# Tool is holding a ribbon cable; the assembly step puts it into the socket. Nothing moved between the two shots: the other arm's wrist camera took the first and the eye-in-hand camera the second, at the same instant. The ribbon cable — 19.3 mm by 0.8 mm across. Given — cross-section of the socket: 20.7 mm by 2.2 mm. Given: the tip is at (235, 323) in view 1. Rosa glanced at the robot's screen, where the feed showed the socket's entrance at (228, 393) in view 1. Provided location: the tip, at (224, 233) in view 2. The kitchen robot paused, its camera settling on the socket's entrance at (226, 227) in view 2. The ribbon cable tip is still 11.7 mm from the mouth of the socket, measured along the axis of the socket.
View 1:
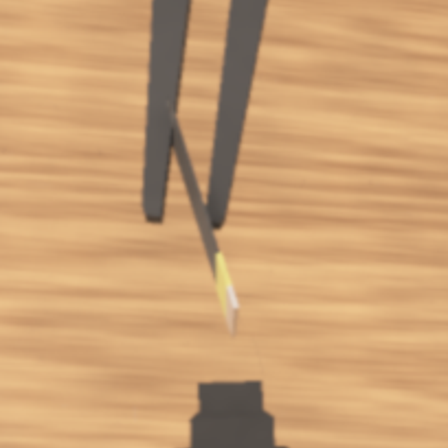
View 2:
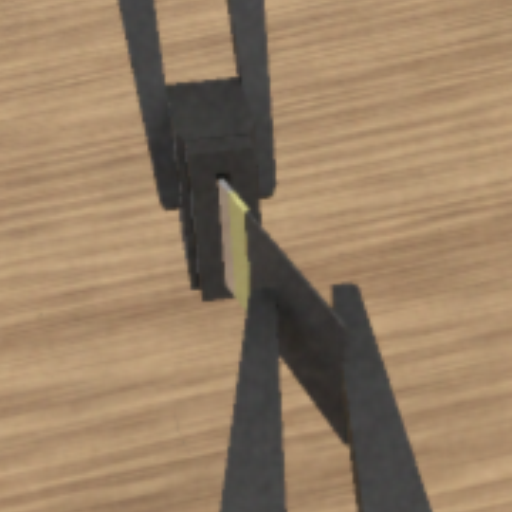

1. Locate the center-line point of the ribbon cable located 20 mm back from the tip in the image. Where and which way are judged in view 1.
(202, 222)
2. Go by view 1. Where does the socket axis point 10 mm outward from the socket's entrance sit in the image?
(226, 340)
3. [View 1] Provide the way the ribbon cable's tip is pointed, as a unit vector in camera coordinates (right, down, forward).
[0.28, 0.94, -0.18]
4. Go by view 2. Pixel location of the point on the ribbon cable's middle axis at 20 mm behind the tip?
(278, 302)
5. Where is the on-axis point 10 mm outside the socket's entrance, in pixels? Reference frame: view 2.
(234, 259)
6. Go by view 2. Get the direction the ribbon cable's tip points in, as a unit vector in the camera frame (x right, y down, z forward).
[-0.43, -0.48, 0.77]
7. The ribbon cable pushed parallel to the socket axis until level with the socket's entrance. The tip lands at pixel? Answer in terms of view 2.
(215, 197)
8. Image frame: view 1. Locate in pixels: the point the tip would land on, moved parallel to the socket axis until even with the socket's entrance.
(237, 388)
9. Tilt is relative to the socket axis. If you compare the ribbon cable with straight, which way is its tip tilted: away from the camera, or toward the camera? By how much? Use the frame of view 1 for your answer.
Toward the camera, 2 degrees
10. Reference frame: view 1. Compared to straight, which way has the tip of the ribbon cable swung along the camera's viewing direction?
Toward the camera
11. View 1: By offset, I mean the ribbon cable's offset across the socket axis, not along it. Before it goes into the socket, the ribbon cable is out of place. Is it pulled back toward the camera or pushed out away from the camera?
Pulled back
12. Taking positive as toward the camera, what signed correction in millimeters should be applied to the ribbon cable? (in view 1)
-6.0 mm
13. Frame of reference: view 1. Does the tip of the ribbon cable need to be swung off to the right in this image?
No.
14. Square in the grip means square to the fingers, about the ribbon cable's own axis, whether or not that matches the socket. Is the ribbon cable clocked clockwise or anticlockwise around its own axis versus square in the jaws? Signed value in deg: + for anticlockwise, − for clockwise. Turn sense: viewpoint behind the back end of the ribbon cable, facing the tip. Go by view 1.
-1
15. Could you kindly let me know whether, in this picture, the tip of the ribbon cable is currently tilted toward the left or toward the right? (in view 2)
The tip is tilted toward the left.
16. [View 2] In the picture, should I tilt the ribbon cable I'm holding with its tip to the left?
No
